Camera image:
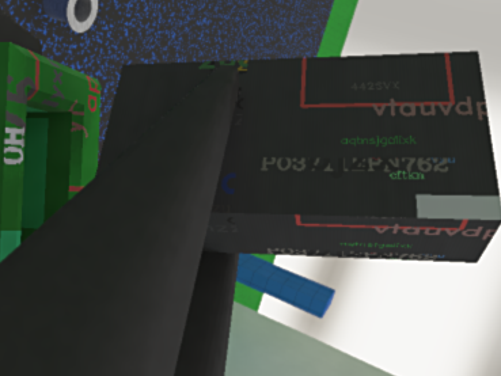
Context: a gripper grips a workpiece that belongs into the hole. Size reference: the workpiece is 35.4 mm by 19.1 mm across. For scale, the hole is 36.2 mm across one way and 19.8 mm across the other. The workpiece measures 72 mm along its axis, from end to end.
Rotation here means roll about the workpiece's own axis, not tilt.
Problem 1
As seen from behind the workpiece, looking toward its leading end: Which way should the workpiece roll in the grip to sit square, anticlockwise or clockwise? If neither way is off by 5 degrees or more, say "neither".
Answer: Clockwise
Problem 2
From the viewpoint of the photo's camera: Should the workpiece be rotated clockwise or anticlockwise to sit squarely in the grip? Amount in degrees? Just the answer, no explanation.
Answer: 17 degrees clockwise
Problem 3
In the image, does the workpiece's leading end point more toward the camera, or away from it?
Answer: Away
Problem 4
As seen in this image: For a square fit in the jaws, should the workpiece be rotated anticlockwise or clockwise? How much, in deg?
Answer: 17 degrees clockwise
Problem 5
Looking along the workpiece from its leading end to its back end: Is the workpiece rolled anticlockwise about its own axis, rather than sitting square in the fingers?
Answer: No
